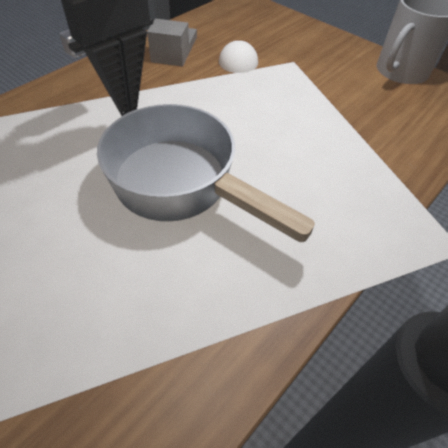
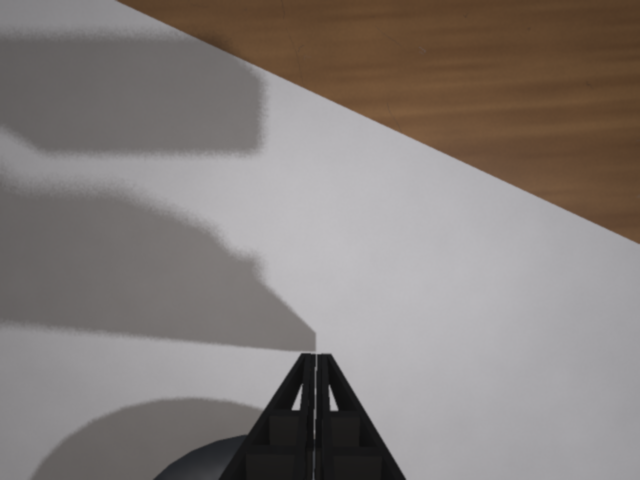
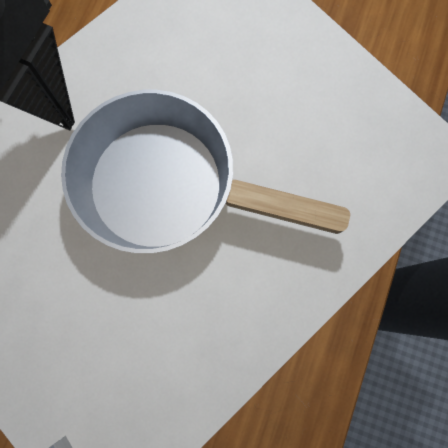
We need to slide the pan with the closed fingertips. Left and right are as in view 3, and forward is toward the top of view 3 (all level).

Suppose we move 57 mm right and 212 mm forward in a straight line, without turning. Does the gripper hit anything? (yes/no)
yes
